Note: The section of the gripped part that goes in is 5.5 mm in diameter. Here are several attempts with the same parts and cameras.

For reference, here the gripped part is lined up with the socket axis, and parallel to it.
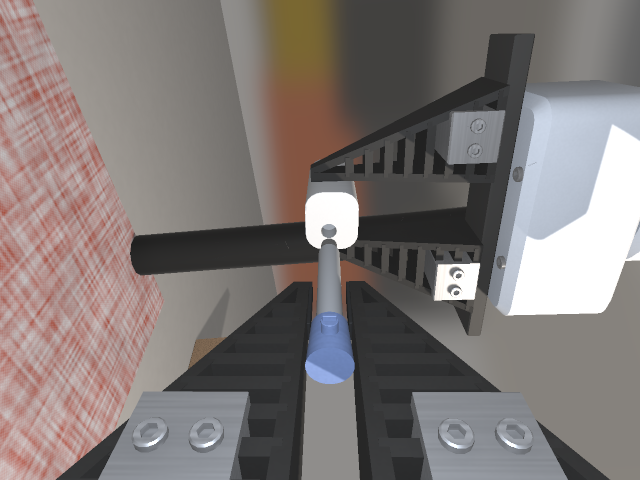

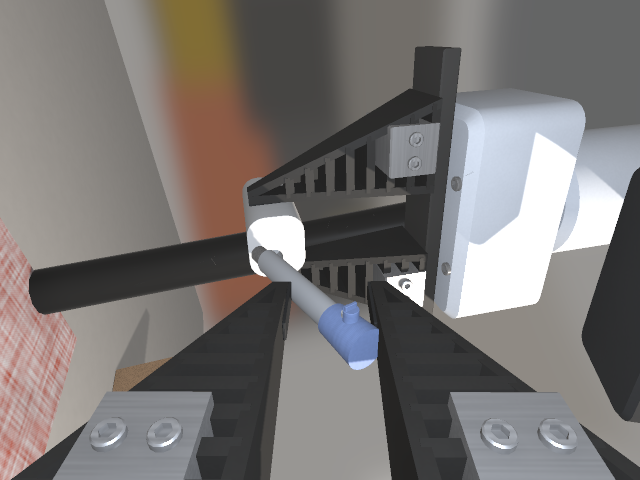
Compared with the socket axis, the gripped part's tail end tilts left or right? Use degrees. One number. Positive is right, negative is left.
22.2

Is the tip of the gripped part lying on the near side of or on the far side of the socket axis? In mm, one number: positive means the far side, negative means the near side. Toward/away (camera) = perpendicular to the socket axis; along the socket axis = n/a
-3.8

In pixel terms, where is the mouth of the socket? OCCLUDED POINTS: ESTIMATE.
x=274, y=257

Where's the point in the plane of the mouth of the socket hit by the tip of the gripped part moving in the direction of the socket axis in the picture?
x=257, y=250

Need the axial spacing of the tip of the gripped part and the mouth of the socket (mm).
1.9 mm
